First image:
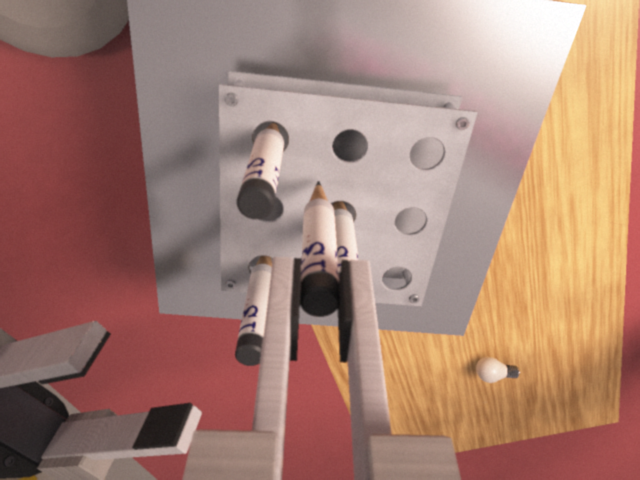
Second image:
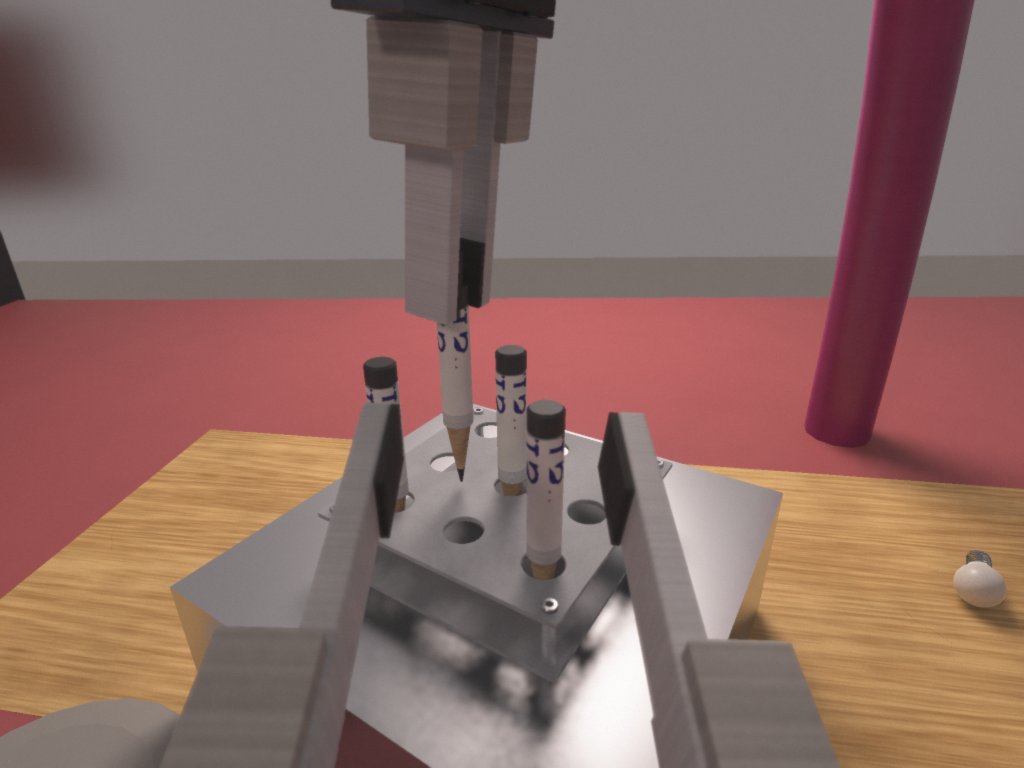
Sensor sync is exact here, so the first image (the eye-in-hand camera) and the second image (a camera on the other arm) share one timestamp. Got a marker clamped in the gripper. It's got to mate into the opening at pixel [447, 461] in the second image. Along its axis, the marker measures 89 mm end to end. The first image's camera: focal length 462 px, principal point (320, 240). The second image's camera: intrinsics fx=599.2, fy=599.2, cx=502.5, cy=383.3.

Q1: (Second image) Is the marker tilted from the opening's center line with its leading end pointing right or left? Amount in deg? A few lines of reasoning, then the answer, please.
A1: Leading end at (461, 480)
50 mm back along its center line: (456, 377)
If it were straight, that would be at (456, 377)
The difference has a component of 0.0 px right
At about 2.48 px/mm, that's 0.0 / 2.48 = 0.0 mm
Its tail end leans asin(0.0 / 50) = 0° that way
Final answer: 0°
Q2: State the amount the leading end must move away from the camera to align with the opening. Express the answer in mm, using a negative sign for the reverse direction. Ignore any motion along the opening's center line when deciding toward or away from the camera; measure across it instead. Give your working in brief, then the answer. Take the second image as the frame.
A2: The second image: leading end at (461, 480), opening at (447, 461)
The first image: leading end at (318, 182), opening at (349, 146)
Let g be the gap along the axis, d the offset away from the second image's camera, and s the offset to the right in the second image
s ≈ 5.9 mm
In the second image it looks -8.8 mm out along the axis: 0.85 g + 0.53 d - 0.01 s = -8.8
In the first image it looks -17.3 mm across the axis (right is positive): 0.93 d + 0.37 s = -17.3
Solving: g = 2.8 mm, d = -20.9 mm
Final answer: 20.9
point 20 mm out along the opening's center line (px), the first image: (352, 163)
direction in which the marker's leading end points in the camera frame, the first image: [-0.01, -0.53, 0.85]
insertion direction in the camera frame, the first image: [-0.01, -0.53, 0.85]
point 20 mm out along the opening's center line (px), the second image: (444, 424)
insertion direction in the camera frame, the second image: [0.02, 0.91, 0.42]
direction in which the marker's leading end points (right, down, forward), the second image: [0.02, 0.91, 0.42]
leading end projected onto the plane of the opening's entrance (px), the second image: (461, 486)
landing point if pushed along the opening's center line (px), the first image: (318, 179)
